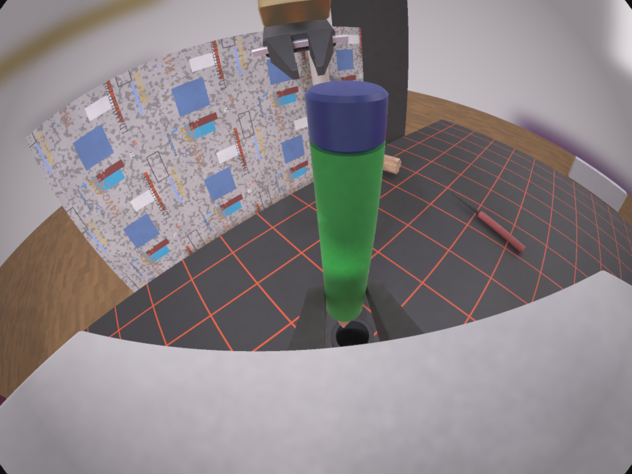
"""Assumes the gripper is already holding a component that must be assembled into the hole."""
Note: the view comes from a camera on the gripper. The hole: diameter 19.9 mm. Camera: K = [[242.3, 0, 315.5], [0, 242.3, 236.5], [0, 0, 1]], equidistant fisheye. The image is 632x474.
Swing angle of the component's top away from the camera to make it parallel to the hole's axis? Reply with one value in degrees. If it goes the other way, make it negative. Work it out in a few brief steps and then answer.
Lower end at (343, 326)
50 mm back along its center line: (345, 276)
If it were straight, that would be at (342, 271)
The difference has a component of 4.4 px toward the camera
At about 2.23 px/mm, that's 4.4 / 2.23 = 2.0 mm
Its top leans asin(2.0 / 50) = 2° that way, so its lower end points away from the camera
Final answer: 2

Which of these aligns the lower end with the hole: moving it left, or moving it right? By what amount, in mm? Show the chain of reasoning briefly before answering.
Lower end at (343, 326), hole at (352, 335)
Gap along the axis ≈ 15.8 mm
Pushed straight in, it lands at (343, 336)
Its miss has a component of 9.1 px left
Scale that way ≈ 1.69 px/mm
Offset = 9.1 / 1.69 = 5.4 mm
Final answer: right, 5.4 mm

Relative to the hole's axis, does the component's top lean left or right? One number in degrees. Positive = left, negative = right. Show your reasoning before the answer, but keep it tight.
Lower end at (343, 326)
50 mm back along its center line: (345, 276)
If it were straight, that would be at (342, 271)
The difference has a component of 3.1 px right
At about 2.75 px/mm, that's 3.1 / 2.75 = 1.1 mm
Its top leans asin(1.1 / 50) = 1° that way, so its lower end points left
Final answer: -1
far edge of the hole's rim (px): (353, 320)
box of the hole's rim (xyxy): [336, 321, 369, 351]
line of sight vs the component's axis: 21°
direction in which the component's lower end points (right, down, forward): [0.08, 0.67, 0.74]
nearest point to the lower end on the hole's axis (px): (353, 325)
